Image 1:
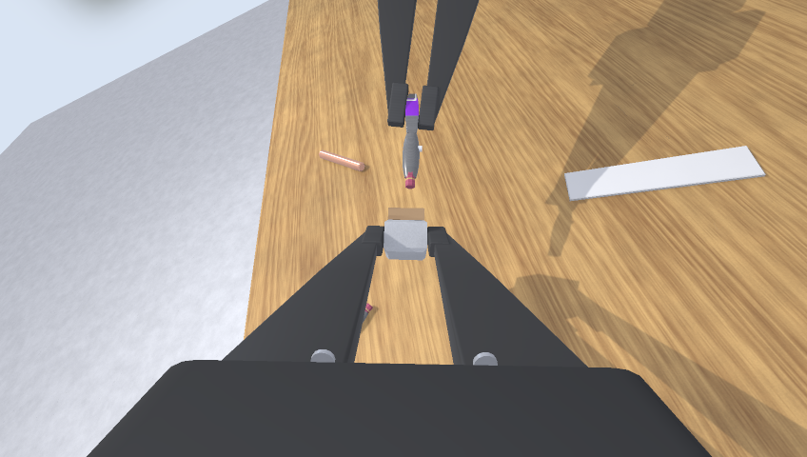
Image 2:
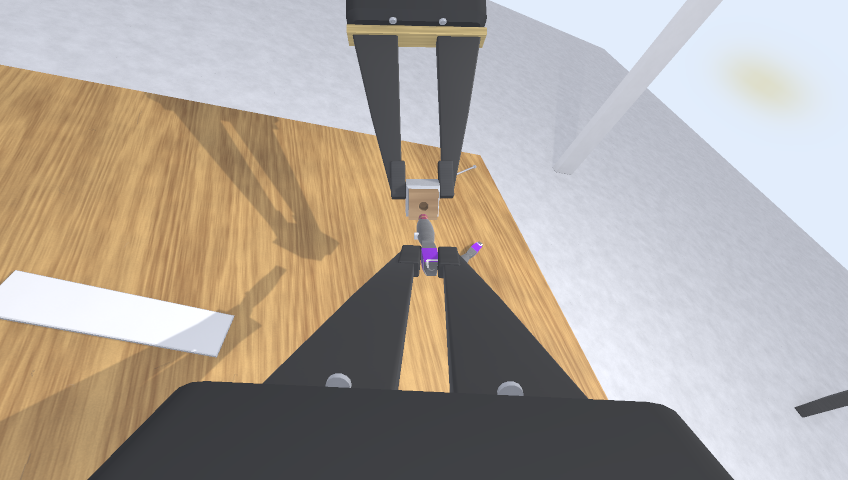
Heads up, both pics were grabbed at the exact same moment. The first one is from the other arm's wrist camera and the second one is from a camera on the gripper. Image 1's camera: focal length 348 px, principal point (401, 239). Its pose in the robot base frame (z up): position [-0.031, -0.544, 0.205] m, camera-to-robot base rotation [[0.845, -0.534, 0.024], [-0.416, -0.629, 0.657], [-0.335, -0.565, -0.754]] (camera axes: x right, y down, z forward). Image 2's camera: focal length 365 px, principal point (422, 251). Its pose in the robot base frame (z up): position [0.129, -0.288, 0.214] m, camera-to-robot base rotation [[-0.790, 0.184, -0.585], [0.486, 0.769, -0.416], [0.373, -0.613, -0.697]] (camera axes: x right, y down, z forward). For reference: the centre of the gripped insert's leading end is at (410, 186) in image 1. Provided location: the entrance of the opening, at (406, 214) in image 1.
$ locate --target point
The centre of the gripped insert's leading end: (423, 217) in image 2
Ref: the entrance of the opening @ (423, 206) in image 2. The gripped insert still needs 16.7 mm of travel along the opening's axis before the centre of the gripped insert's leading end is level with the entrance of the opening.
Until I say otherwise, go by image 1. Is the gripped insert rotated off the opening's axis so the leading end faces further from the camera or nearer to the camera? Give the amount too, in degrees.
0°
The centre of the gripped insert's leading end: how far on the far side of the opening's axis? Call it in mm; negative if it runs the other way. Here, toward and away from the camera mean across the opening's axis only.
0
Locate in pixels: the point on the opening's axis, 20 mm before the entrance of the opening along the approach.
(407, 181)
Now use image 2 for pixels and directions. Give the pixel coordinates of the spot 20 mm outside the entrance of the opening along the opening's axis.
(425, 219)
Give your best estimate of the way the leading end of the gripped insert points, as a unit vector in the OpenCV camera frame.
[-0.06, -0.50, 0.87]
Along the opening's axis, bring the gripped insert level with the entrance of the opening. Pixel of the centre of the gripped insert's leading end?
(421, 206)
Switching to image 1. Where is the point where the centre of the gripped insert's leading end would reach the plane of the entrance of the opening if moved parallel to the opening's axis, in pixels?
(409, 214)
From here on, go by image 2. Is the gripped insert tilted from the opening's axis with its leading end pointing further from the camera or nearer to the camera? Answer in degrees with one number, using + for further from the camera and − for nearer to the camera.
0
